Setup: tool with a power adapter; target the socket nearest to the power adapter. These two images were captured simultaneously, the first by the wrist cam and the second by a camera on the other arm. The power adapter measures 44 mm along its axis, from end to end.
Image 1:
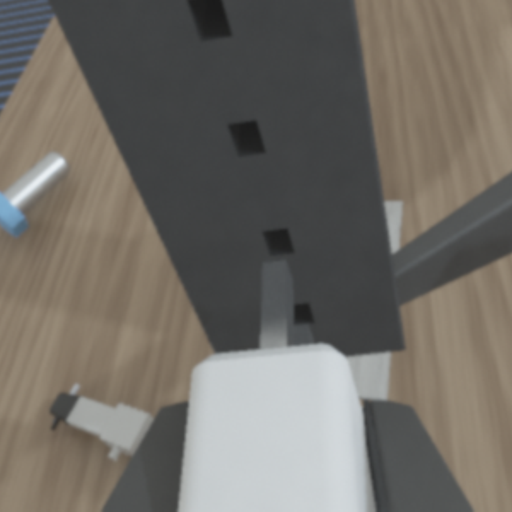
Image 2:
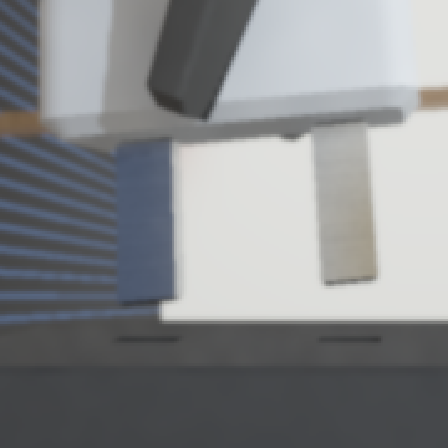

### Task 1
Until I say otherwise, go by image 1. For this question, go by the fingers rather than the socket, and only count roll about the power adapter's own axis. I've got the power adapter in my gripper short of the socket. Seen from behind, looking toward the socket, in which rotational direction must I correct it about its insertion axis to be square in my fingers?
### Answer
Clockwise
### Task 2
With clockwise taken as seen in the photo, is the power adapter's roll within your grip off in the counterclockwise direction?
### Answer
Yes
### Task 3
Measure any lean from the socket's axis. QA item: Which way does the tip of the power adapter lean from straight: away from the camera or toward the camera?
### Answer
The tip leans 5° toward the camera.
